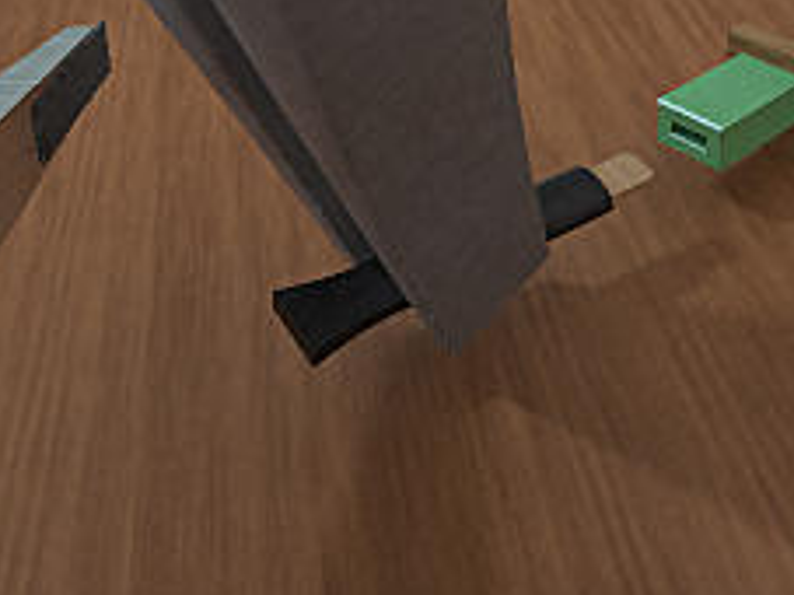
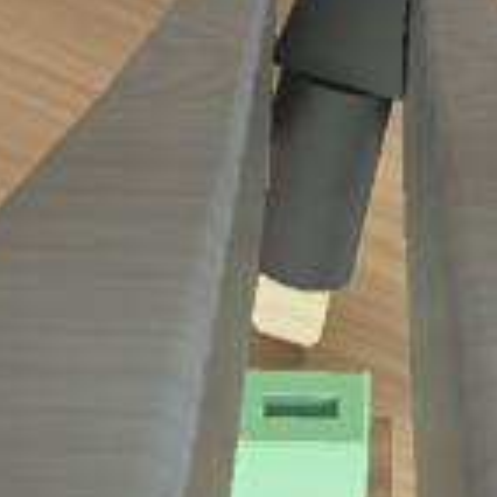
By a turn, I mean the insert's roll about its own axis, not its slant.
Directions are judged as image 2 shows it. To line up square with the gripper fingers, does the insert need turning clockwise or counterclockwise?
counterclockwise

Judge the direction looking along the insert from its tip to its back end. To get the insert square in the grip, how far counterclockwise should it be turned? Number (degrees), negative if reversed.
-13

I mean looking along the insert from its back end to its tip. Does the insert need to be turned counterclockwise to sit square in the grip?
yes

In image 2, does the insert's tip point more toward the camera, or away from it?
away
